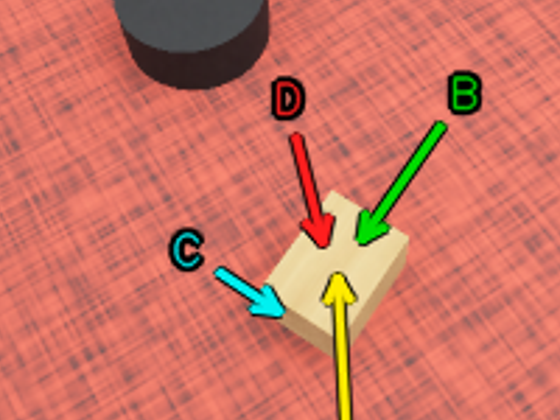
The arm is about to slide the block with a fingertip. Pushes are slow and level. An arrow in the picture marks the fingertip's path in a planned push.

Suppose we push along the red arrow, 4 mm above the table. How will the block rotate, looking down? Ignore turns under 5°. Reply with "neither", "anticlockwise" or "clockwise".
clockwise
